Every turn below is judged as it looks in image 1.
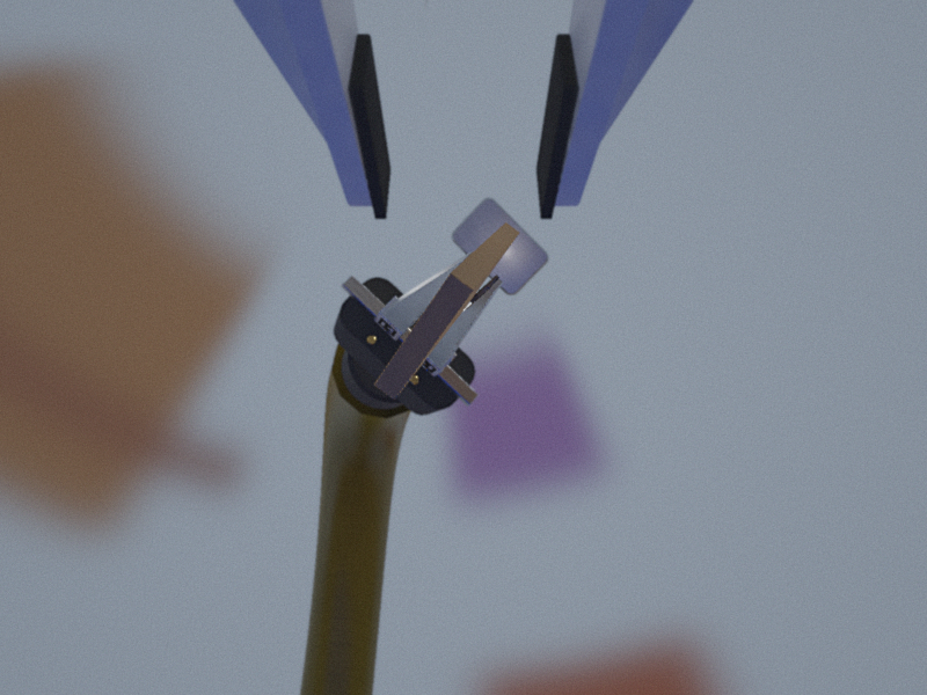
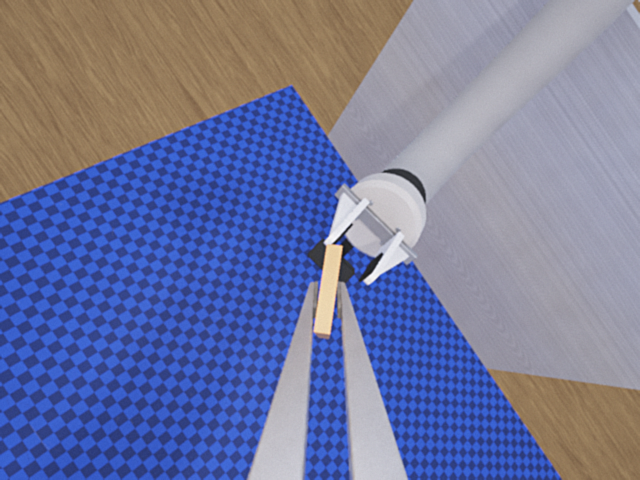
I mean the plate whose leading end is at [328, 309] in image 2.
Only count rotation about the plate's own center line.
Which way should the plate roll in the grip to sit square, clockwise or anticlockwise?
clockwise
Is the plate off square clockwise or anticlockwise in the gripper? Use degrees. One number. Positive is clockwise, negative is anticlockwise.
-8.4
